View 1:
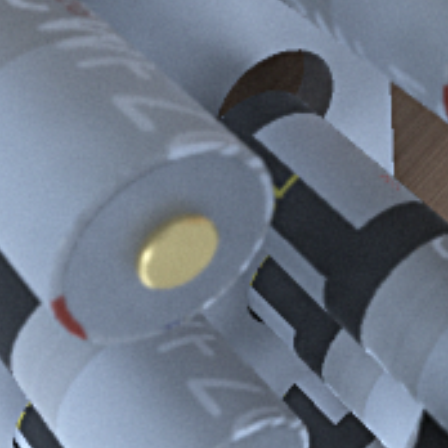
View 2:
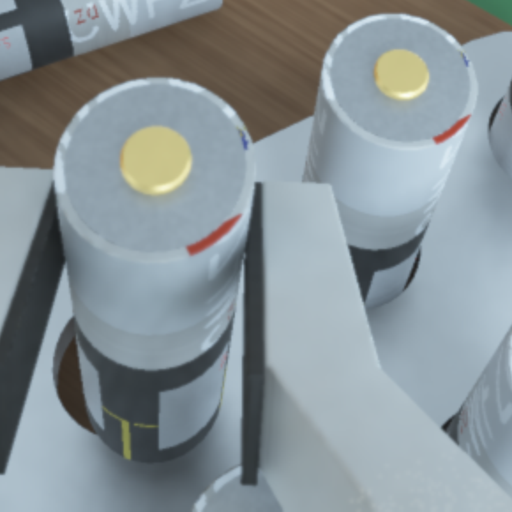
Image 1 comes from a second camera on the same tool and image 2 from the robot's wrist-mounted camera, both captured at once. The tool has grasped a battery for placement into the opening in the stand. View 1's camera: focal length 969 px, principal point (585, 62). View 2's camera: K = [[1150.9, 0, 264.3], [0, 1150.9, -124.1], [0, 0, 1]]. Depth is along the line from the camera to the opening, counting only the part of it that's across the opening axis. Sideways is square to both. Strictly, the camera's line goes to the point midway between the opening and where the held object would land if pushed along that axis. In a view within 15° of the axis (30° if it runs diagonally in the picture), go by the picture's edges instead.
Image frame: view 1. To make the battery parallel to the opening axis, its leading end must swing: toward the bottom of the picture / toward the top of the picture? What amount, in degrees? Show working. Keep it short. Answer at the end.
Leading end at (253, 144)
30 mm back along its center line: (385, 264)
If it were straight, that would be at (386, 261)
The difference has a component of 3.1 px toward the bottom of the picture
At about 8.06 px/mm, that's 3.1 / 8.06 = 0.4 mm
Its rear end leans asin(0.4 / 30) = 1° that way, so its leading end points toward the top of the picture
=> down, 1 deg
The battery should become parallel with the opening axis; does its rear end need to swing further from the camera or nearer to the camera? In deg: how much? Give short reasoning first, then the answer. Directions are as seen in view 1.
If it were straight, the battery would be seen about 48° from end-on
It's seen about 49° from end-on
Its rear end leans 49 - 48 = 1° further from the camera, so its leading end points nearer to the camera
=> nearer, 1 deg
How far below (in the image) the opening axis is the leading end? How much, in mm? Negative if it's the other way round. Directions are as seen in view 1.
5.9
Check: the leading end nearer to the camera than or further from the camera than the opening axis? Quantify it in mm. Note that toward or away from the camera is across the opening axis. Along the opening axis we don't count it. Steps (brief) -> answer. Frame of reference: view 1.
View 1: leading end at (253, 144), opening at (277, 109)
View 2: leading end at (154, 389), opening at (126, 361)
Let g be the gap along the axis, d the offset away from view 1's camera, and s the offset downward in view 1
s ≈ 5.9 mm
In view 1 it looks 0.9 mm out along the axis: 0.74 g + 0.67 d - 0.02 s = 0.9
In view 2 it looks 3.3 mm across the axis (right is positive): 0.68 d + 0.73 s = 3.3
Solving: g = 2.7 mm, d = -1.5 mm
=> nearer, 1.5 mm
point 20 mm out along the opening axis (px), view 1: (361, 179)
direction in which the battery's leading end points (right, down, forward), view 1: [-0.73, -0.48, 0.48]
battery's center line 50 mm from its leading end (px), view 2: (155, 232)
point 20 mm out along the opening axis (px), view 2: (120, 308)
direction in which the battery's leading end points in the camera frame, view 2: [-0.07, 0.65, 0.75]
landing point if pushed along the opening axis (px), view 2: (154, 395)
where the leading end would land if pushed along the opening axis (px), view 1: (243, 135)
